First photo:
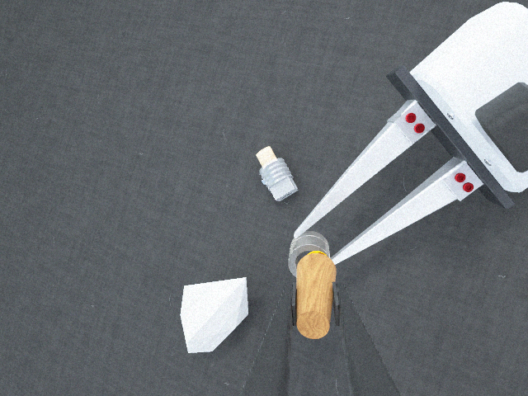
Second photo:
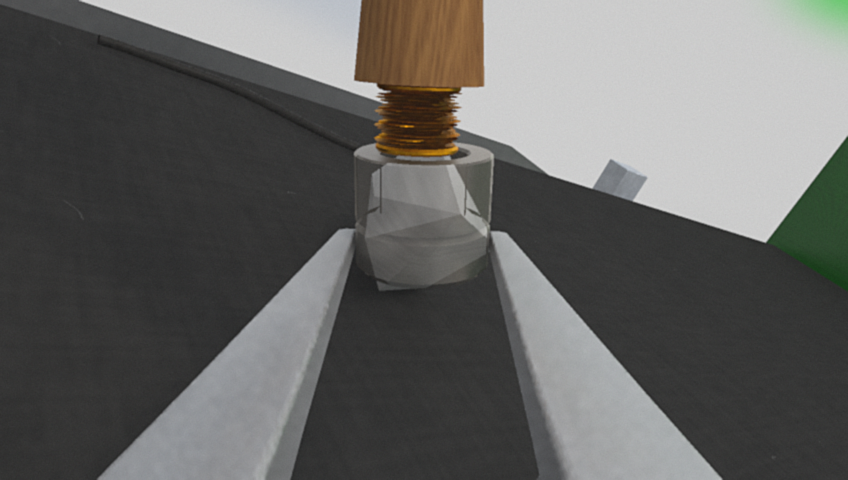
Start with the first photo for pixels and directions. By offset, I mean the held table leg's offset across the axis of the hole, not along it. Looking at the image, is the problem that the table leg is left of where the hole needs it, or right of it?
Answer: It's right of it.
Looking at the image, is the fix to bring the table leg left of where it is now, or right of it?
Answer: The fix is to bring it left.
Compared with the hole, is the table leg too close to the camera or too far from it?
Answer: Too close
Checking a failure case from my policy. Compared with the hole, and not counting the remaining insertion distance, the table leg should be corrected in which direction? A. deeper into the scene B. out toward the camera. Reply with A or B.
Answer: A
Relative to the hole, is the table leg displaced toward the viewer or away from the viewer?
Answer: Toward the viewer
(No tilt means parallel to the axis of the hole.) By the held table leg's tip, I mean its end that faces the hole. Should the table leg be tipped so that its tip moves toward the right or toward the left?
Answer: Its tip should move toward the left.
